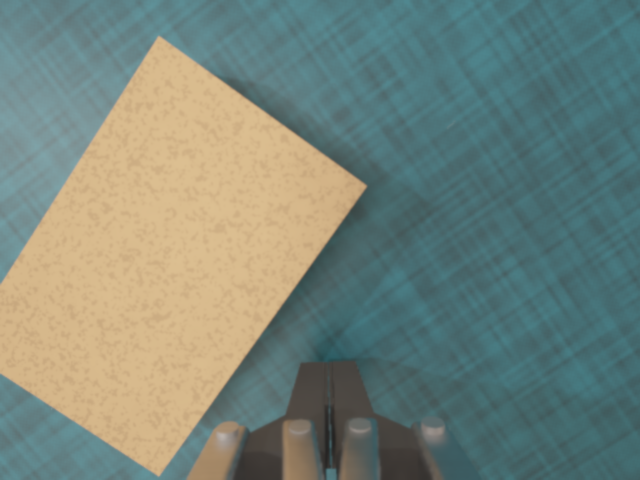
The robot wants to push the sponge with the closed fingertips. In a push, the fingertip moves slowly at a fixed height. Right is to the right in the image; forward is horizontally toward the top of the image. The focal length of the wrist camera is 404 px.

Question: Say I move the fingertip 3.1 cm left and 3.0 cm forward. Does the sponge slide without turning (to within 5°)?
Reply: Yes.

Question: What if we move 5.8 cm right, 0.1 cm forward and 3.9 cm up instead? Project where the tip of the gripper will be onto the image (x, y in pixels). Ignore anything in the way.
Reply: (605, 472)
